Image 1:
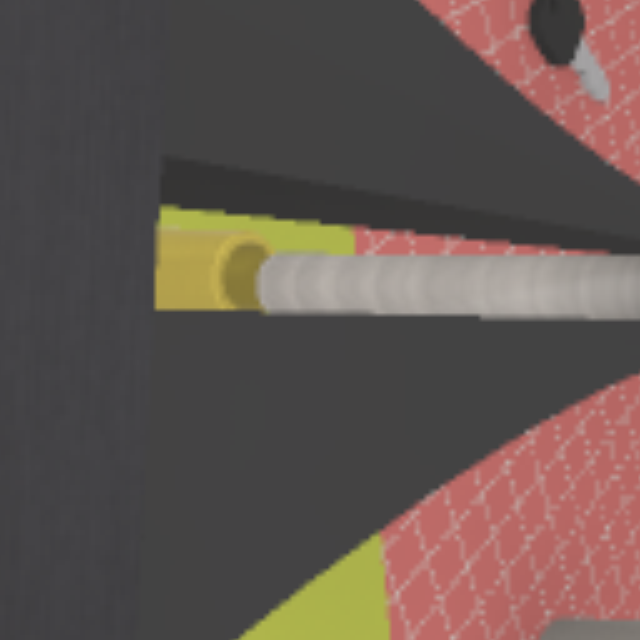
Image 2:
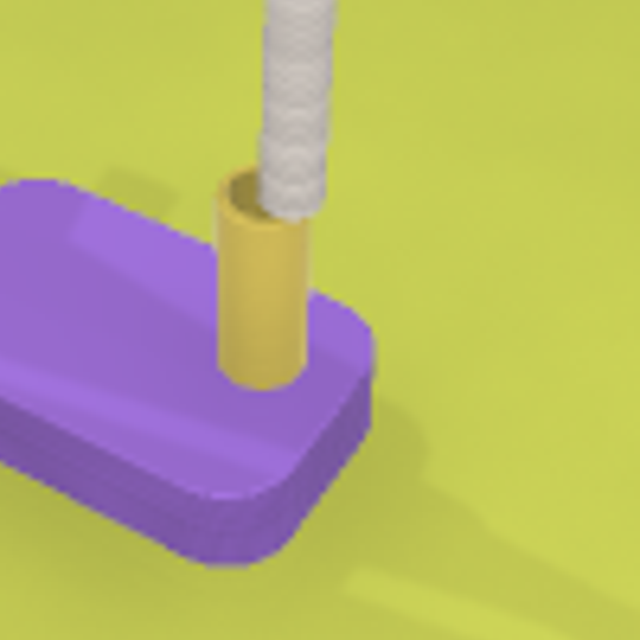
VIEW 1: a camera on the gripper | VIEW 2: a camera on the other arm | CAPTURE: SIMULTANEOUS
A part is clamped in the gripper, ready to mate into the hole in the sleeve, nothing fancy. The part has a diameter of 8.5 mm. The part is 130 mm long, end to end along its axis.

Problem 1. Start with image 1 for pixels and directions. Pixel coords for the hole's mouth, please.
(249, 276)
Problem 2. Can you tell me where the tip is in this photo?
(278, 283)
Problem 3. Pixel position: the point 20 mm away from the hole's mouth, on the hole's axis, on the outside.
(377, 281)
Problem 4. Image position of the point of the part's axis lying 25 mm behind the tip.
(438, 285)
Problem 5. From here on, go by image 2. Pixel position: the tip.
(291, 197)
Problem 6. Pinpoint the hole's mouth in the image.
(263, 192)
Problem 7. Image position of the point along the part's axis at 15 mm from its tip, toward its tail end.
(295, 107)
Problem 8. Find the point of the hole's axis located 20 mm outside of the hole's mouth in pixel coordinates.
(265, 72)
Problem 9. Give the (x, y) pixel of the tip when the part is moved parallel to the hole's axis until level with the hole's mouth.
(291, 204)
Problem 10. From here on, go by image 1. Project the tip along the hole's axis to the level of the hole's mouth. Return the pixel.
(270, 283)
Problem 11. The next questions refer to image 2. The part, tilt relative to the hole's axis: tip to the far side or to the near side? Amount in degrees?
1 degree to the near side
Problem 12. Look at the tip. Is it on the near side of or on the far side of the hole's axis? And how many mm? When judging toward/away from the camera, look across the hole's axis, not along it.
2.3 mm to the near side
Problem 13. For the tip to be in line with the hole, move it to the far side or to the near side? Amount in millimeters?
2.3 mm to the far side
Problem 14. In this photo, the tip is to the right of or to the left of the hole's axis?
right
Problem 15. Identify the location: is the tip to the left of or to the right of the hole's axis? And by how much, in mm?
3.6 mm right
